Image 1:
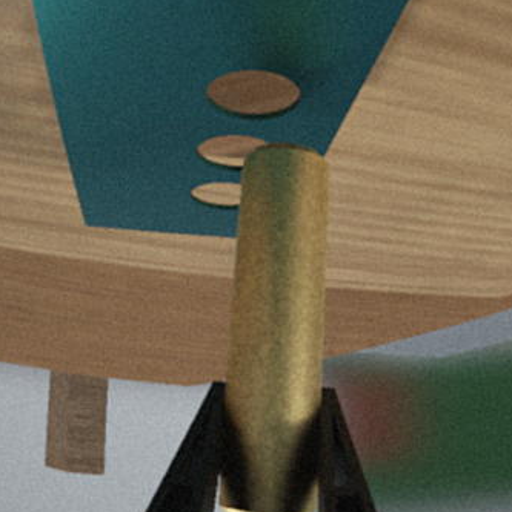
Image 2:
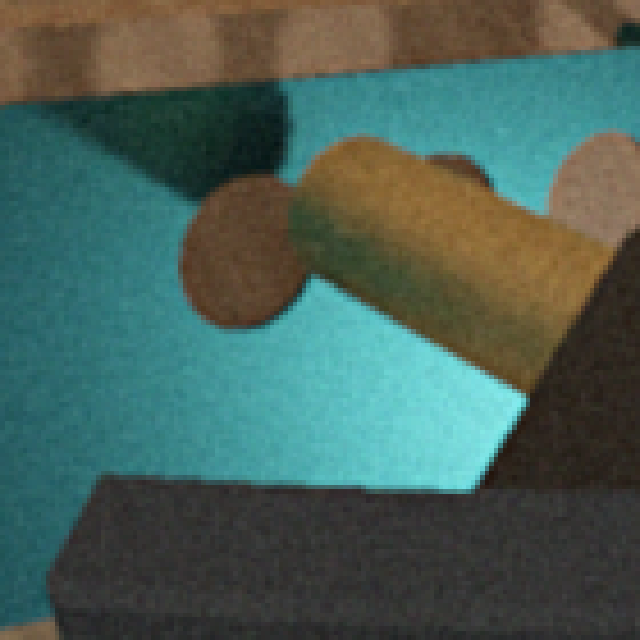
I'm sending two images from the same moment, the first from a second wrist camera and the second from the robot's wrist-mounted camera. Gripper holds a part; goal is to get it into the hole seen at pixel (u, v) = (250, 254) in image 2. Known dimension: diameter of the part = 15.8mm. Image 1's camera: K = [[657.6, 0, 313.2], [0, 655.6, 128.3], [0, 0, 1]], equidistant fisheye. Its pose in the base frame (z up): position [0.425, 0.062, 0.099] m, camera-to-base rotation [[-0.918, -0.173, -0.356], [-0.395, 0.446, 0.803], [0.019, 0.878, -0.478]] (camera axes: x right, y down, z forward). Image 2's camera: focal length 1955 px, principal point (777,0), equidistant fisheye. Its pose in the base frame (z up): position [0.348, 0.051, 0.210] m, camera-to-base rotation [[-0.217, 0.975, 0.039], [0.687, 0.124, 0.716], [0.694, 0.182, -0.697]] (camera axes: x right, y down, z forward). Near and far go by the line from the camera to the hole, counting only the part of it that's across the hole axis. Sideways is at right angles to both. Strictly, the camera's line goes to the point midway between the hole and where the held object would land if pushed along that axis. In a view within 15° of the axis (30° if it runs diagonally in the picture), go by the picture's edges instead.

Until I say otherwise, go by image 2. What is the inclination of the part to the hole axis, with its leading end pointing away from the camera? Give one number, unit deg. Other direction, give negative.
-4
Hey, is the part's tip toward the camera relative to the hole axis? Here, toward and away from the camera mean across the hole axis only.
no
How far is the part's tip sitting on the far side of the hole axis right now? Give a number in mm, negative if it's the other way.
1.0
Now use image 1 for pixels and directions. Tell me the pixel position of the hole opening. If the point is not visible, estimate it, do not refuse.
(253,97)
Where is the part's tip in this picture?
(286,155)
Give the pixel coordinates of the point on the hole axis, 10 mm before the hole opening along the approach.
(251,146)
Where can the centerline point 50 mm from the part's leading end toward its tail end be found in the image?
(270,435)
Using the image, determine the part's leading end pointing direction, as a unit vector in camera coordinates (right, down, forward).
[0.04, -0.90, 0.44]
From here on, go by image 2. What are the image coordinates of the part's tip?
(340,203)
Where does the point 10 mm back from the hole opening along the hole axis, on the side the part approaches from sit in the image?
(298,282)
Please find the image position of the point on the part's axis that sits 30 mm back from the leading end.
(527,302)
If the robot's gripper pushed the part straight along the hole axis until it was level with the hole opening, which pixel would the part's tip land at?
(298,182)
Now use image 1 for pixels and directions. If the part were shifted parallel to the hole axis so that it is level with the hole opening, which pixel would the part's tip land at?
(286,115)
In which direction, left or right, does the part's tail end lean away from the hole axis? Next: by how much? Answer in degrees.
left, 3°
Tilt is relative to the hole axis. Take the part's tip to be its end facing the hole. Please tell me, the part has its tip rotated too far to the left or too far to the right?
Too far to the right.
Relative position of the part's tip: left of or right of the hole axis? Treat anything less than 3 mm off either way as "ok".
right
